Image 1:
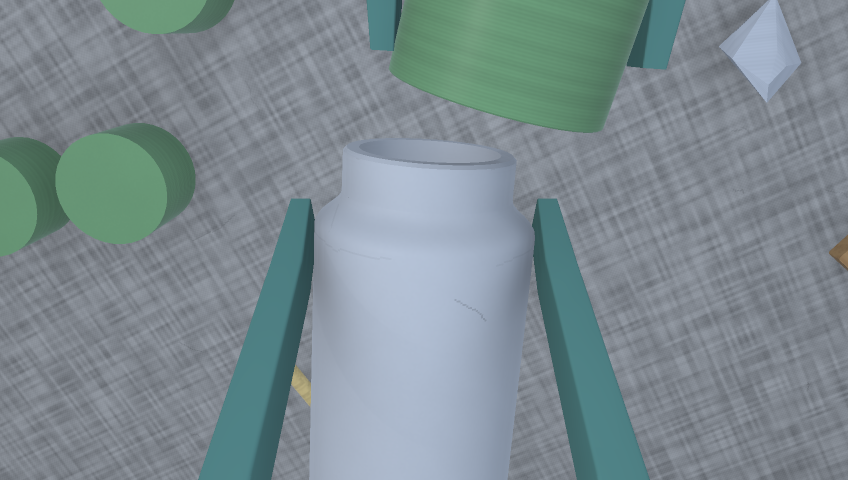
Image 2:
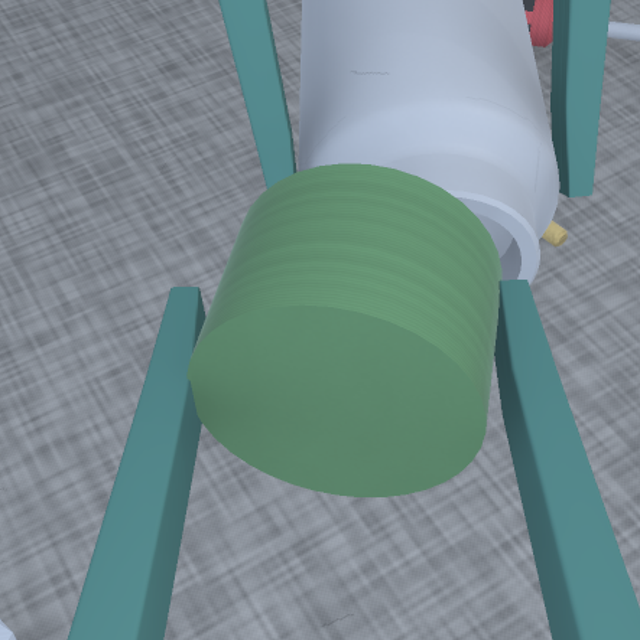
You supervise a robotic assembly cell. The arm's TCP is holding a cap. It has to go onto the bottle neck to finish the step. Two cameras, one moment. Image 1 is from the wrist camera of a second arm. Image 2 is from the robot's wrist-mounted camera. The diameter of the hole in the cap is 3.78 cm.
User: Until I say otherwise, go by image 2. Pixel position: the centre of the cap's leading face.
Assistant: (368, 269)
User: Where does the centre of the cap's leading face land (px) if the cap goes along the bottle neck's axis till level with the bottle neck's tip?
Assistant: (366, 209)
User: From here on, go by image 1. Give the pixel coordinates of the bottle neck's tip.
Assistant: (430, 150)
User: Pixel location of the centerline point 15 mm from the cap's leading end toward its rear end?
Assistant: (519, 15)
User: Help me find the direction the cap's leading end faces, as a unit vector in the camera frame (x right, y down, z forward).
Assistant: [-0.25, 0.90, 0.35]
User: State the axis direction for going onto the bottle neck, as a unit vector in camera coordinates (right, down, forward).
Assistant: [-0.06, 0.96, 0.28]
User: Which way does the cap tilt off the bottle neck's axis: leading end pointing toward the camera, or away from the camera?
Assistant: Away
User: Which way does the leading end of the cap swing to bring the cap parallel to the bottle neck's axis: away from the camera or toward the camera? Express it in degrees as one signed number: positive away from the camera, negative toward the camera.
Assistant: -5
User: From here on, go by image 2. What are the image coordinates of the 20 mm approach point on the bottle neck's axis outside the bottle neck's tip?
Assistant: (442, 362)
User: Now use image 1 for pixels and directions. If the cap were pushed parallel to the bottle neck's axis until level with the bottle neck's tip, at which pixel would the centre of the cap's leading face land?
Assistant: (489, 166)
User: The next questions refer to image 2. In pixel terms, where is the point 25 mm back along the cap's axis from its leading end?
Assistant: (338, 393)
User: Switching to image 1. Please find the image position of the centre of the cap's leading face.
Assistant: (495, 97)
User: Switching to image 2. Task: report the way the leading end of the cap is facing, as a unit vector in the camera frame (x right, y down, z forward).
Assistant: [0.17, -0.74, 0.66]
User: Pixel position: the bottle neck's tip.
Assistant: (434, 270)
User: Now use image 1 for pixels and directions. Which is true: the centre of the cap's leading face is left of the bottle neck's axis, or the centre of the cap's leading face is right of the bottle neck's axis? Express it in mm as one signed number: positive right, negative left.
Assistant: 12.1
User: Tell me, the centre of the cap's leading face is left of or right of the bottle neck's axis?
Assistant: Right
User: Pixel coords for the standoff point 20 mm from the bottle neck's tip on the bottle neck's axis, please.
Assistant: (436, 53)
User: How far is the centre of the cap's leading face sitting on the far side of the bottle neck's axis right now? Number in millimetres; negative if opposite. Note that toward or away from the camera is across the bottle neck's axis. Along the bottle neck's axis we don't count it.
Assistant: -15.1
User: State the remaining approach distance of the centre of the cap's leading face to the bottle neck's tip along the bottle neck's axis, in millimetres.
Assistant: 13.1 mm
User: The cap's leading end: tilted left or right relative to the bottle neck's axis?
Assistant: Left
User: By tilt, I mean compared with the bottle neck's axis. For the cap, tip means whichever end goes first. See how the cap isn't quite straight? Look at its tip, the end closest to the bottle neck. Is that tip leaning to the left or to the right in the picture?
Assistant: Left
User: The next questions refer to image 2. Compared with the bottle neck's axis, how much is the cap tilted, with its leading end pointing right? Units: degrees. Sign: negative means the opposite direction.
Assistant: 11
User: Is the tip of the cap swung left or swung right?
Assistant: It's swung right.
